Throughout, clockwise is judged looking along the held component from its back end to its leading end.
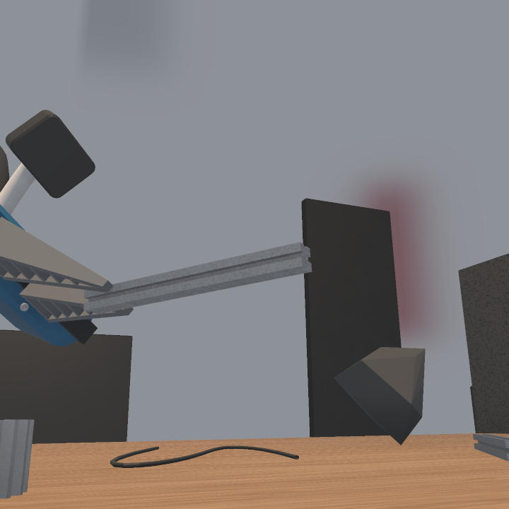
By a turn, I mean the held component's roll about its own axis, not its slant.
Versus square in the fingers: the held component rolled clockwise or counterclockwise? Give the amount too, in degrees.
Clockwise, 30 degrees

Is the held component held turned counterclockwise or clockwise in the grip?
Clockwise
